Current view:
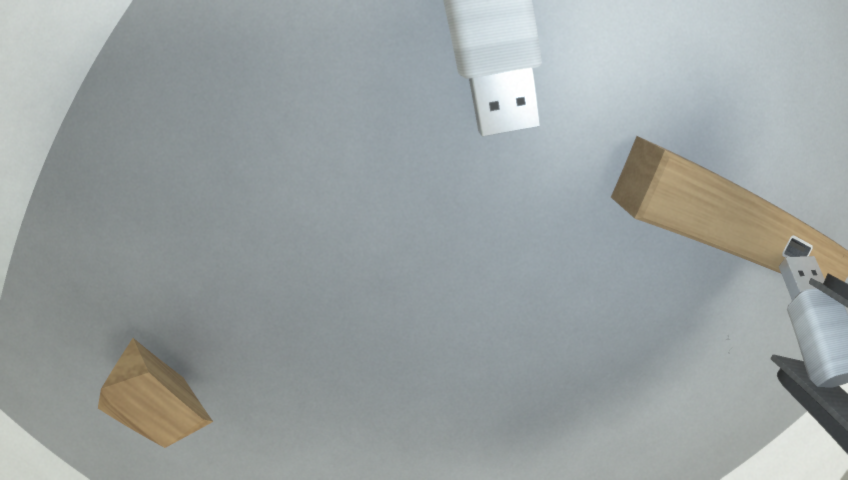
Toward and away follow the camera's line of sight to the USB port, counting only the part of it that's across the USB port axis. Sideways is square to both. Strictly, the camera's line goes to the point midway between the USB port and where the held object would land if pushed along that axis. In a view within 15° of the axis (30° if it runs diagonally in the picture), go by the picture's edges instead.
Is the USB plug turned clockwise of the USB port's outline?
No.

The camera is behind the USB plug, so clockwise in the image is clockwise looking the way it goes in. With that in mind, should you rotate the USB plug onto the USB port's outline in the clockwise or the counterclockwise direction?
Rotate it in the clockwise direction.

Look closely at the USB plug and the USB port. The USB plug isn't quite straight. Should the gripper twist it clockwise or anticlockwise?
clockwise

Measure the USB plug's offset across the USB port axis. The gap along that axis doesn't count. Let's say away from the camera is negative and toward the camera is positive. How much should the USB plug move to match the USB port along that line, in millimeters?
-2.3 mm

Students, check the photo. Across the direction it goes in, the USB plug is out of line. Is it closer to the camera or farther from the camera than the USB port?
Closer

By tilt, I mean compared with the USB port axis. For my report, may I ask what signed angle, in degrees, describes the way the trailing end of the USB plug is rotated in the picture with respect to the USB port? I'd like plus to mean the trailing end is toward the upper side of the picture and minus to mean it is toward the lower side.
-25°

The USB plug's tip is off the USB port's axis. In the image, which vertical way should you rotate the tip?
Down

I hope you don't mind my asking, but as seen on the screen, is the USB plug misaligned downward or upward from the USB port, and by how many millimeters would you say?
Downward, 2.6 mm

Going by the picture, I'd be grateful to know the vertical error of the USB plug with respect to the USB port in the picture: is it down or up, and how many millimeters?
Down, 2.6 mm

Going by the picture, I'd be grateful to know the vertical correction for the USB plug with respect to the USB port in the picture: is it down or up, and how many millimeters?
Up, 2.6 mm

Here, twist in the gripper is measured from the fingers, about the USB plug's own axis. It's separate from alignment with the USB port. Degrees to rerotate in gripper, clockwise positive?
+23°
